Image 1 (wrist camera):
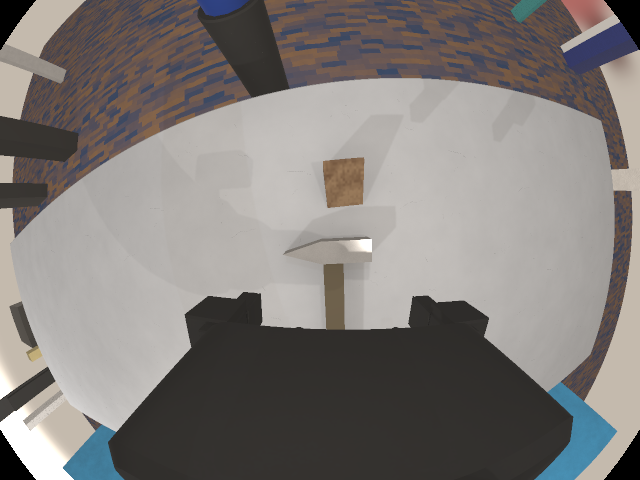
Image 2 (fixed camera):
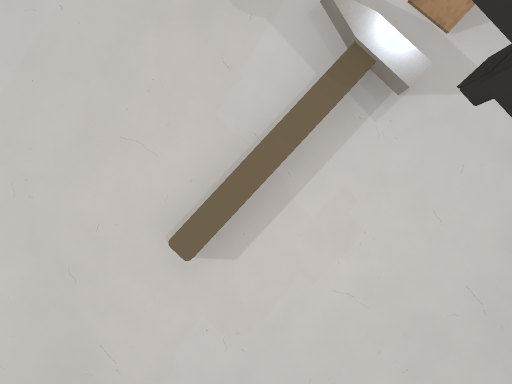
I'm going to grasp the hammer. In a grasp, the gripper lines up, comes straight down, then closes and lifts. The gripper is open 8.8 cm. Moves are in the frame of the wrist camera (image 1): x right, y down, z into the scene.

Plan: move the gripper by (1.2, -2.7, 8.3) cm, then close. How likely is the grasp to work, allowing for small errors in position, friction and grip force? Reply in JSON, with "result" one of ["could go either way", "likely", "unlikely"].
{"result": "unlikely"}

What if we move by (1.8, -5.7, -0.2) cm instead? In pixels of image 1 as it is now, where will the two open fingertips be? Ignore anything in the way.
(291, 208) and (440, 215)

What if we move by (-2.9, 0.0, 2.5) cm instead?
(231, 295) and (356, 302)

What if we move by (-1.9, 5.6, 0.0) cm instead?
(240, 382) and (373, 389)

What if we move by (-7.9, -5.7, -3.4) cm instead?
(118, 208) and (260, 204)

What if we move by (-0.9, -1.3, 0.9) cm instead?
(250, 283) and (393, 287)

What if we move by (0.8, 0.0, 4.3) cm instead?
(286, 292) and (399, 293)
